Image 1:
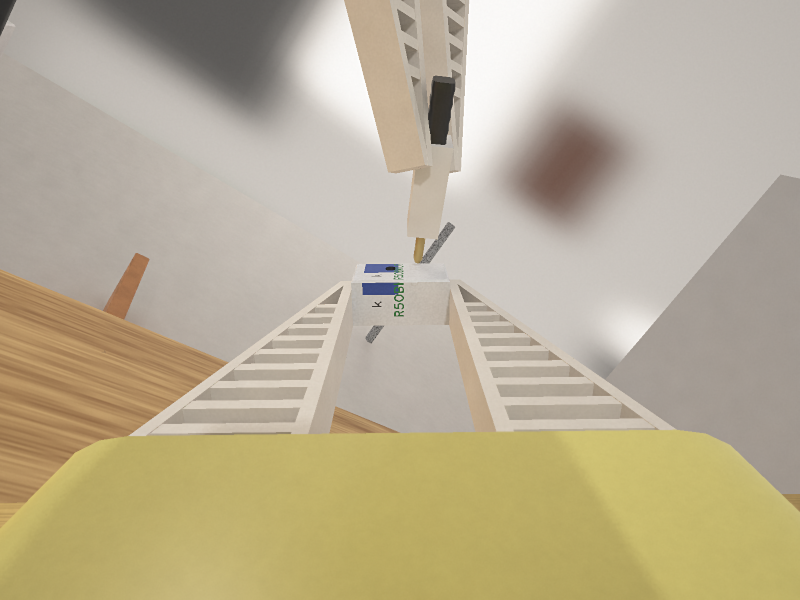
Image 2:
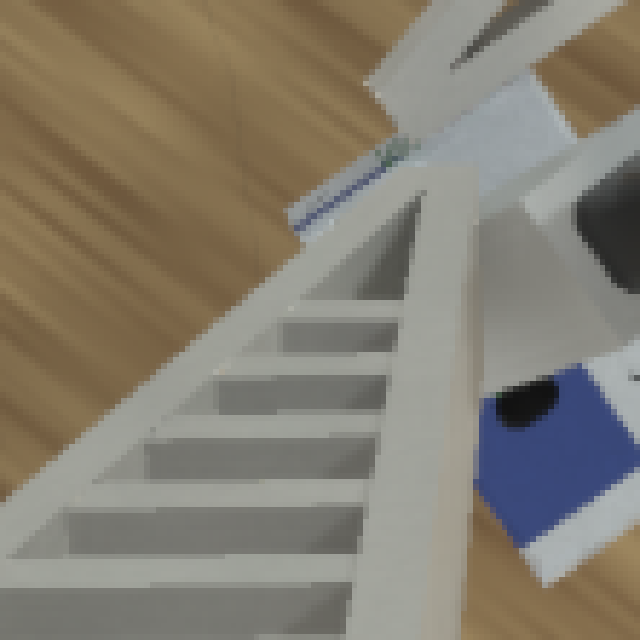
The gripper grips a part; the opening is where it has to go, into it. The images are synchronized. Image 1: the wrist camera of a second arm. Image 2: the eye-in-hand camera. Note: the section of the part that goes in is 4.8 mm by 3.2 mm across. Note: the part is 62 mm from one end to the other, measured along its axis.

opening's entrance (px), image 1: [390, 268]
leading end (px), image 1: [417, 260]
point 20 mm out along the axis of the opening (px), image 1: [389, 212]
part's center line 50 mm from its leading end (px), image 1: [438, 121]
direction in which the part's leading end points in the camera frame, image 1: [-0.10, 0.78, 0.62]
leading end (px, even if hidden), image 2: [420, 322]
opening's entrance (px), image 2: [526, 400]
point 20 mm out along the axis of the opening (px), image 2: [567, 452]
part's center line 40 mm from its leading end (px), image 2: [614, 233]
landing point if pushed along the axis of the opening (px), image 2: [417, 319]
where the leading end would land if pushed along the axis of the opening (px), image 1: [417, 265]

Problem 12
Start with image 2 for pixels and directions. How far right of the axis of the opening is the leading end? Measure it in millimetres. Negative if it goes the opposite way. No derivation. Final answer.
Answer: -8.0

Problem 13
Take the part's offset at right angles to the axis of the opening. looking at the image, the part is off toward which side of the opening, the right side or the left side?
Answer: the left side

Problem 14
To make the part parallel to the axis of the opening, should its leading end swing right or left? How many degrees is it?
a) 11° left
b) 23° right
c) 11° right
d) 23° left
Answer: c

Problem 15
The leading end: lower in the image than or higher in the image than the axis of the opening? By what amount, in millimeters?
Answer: higher, 6.2 mm

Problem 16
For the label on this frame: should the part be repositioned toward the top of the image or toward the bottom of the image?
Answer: Bottom

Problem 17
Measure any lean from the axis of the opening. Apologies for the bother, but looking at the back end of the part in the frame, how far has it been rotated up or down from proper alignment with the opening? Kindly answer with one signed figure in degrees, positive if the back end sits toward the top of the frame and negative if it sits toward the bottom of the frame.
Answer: +16°

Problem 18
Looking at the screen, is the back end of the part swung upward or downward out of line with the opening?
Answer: upward
